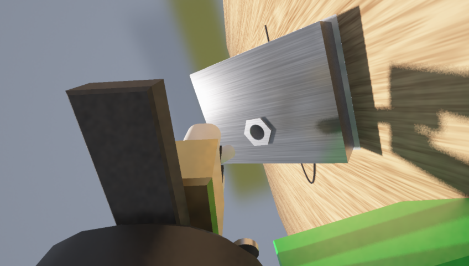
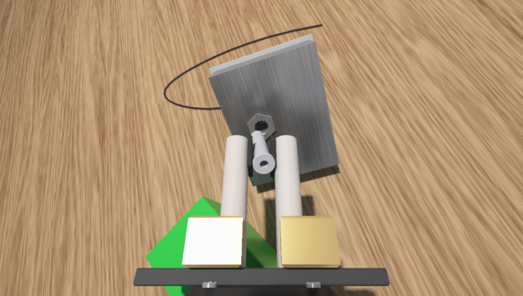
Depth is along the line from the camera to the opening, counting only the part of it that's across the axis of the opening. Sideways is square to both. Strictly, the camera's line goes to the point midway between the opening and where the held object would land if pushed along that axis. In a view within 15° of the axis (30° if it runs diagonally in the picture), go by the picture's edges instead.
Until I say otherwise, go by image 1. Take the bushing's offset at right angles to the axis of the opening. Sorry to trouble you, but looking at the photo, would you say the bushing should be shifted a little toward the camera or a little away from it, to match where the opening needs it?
toward
